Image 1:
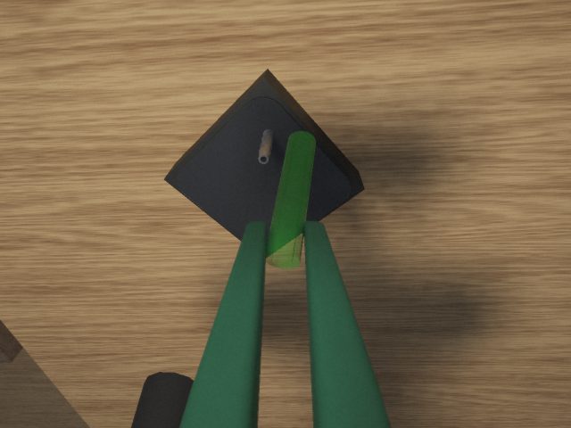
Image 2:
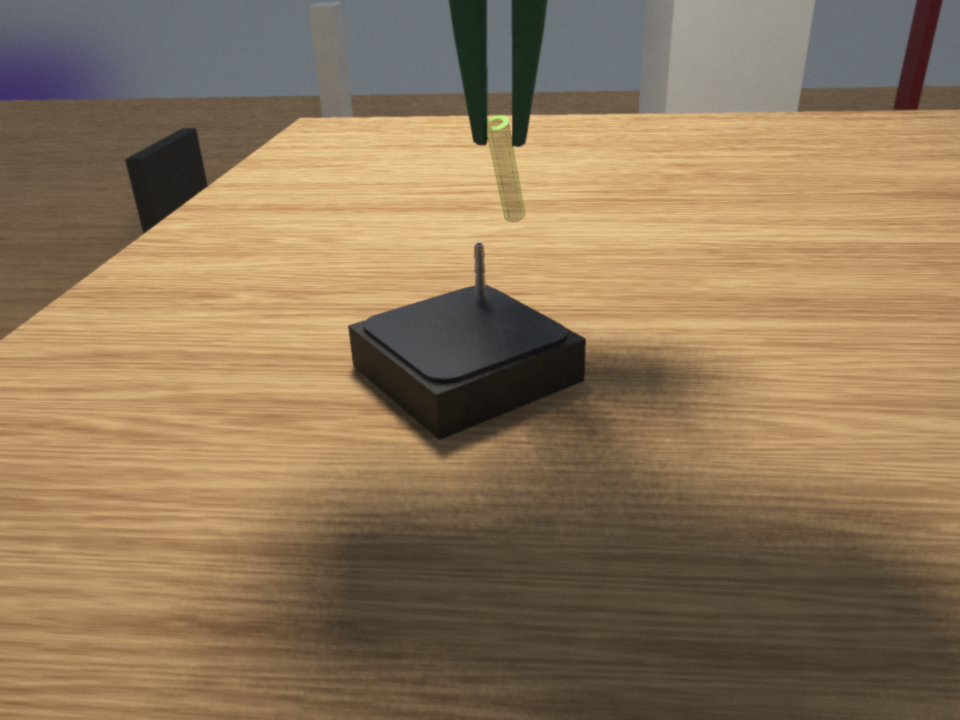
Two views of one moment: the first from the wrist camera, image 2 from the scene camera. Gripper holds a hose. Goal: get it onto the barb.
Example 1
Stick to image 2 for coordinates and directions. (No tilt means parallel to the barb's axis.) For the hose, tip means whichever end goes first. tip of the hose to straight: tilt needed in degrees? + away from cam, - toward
-19°
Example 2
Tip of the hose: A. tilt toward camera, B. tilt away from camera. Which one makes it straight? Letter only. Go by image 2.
A
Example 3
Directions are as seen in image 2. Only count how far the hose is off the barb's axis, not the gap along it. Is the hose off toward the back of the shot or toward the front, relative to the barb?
Toward the back
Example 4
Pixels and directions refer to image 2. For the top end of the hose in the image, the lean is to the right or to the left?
left
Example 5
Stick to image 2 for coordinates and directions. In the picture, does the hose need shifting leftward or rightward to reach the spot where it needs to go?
It needs shifting leftward.
